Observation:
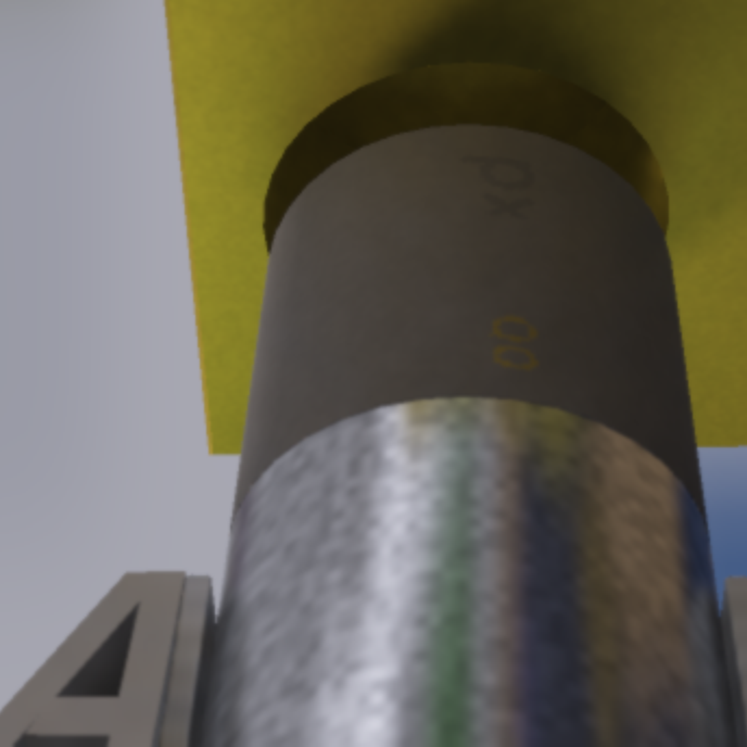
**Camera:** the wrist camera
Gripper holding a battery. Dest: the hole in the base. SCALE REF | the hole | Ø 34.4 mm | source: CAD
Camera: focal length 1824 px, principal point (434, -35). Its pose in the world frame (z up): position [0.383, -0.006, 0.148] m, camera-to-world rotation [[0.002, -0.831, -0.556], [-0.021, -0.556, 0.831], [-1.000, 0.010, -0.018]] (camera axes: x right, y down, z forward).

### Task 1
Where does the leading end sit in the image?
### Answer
(469, 283)
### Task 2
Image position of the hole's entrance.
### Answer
(466, 224)
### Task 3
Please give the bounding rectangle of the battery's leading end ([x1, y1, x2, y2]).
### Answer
[268, 123, 671, 425]
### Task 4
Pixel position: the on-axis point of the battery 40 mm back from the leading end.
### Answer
(468, 713)
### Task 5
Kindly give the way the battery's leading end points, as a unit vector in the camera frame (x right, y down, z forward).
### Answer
[0.02, -0.53, 0.85]
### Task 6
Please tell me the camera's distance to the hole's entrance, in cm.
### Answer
15.6 cm
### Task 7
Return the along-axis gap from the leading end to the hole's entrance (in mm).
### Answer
6.9 mm
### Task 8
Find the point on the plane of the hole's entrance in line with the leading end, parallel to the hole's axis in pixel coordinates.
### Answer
(466, 225)
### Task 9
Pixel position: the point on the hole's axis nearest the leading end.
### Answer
(469, 282)
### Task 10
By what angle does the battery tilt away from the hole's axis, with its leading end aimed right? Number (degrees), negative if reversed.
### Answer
2
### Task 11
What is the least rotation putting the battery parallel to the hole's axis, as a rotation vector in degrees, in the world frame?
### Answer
[2, 0, -2]
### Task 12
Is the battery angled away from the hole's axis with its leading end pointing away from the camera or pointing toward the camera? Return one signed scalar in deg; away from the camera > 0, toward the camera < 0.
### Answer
2
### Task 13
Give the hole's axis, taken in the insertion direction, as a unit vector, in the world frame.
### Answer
[0.00, 1.00, 0.00]
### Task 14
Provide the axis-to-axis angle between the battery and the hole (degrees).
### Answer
3°
